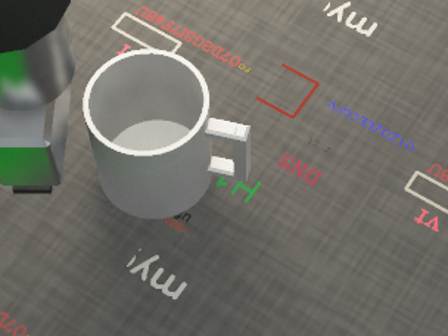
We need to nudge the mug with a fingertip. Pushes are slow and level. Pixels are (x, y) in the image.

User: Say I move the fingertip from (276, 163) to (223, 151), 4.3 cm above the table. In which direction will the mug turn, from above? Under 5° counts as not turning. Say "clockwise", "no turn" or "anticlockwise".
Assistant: no turn
